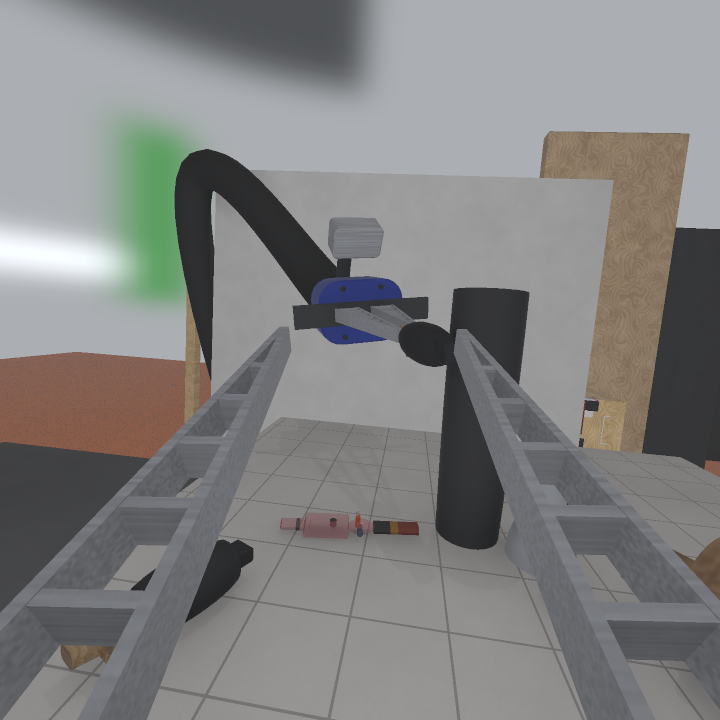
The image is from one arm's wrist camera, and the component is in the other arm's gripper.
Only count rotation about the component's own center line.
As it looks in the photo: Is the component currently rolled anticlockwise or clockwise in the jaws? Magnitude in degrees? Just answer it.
10 degrees anticlockwise
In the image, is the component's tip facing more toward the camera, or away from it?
Toward
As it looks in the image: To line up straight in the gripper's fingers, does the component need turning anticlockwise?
No
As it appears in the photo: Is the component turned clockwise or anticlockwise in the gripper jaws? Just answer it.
Anticlockwise
